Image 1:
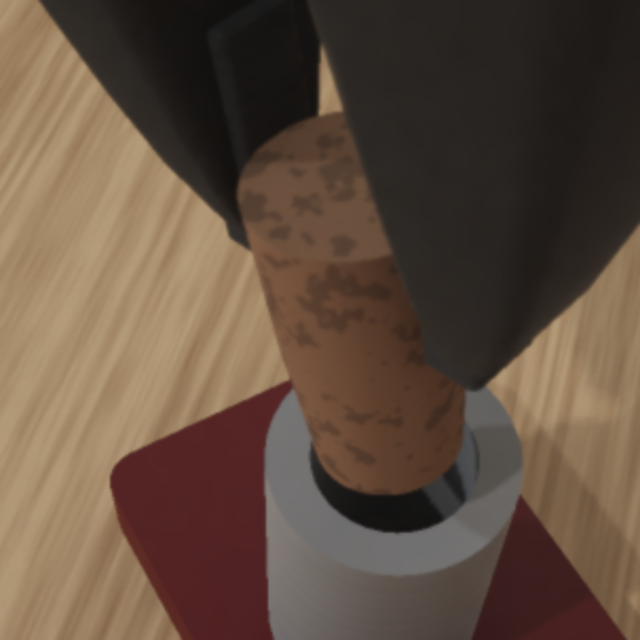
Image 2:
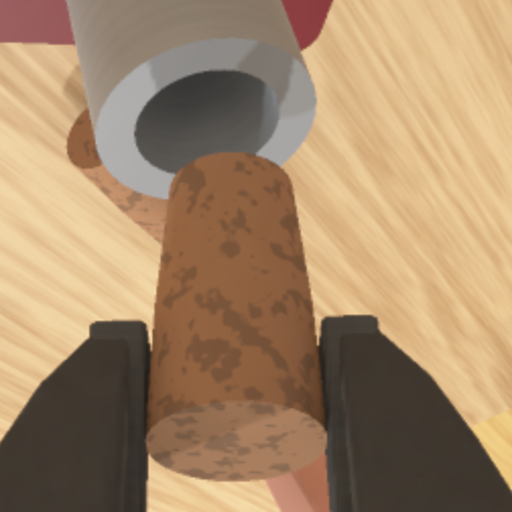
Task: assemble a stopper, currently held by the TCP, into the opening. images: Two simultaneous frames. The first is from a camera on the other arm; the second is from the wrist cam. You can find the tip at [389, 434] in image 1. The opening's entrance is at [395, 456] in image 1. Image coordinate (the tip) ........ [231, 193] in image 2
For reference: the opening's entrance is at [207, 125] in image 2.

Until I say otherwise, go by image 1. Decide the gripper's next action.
Swing the stopper's back end 10° right and 7° towards the camera, pivoting on its tip. Shift the stopper 1.1 mm right and 3.4 mm away from the camera. Then push it straight in.
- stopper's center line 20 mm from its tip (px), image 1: [373, 324]
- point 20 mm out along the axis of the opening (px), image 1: [407, 374]
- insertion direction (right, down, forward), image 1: [-0.09, 0.54, 0.83]
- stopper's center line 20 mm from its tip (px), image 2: [233, 305]
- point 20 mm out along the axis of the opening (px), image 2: [237, 226]
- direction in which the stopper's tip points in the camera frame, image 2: [-0.02, -0.82, 0.57]
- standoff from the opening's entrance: 11.1 mm
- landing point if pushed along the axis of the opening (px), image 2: [215, 139]
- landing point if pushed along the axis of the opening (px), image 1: [383, 477]
